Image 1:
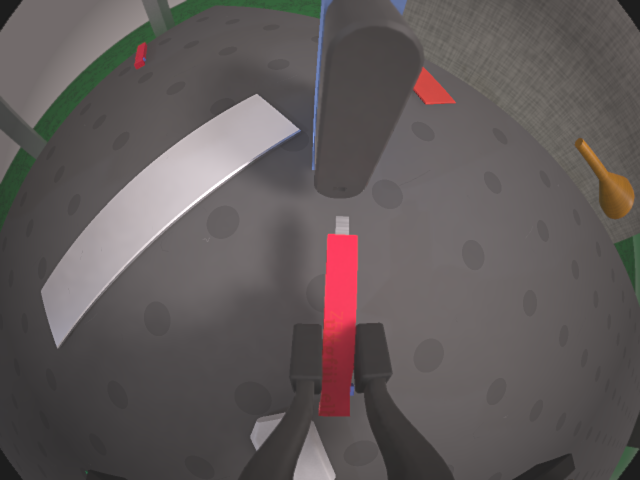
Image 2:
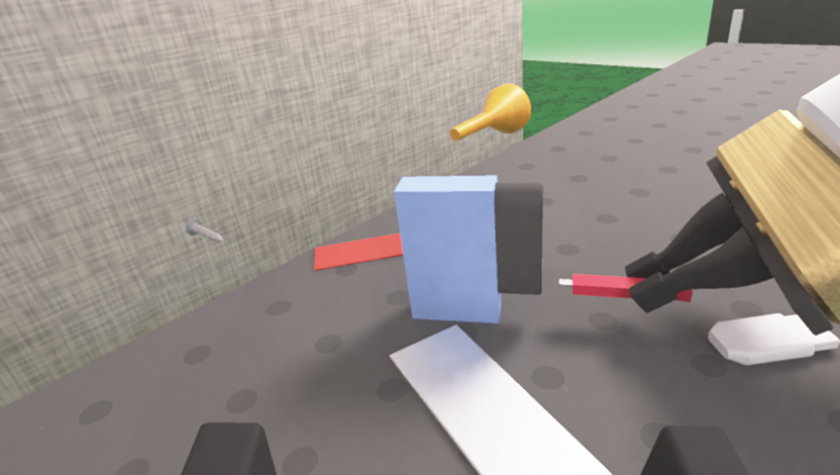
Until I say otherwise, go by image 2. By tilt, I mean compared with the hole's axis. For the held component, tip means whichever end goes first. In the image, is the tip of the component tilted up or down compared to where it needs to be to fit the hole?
up
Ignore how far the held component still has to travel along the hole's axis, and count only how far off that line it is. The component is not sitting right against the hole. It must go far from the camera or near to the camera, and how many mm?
Near to the camera, by 2 mm.
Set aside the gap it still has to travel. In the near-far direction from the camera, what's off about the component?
It's too far from the camera.
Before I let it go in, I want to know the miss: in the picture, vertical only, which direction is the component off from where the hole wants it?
Down
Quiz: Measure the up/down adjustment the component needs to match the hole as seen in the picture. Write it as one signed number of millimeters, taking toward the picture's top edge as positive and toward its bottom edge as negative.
+1 mm
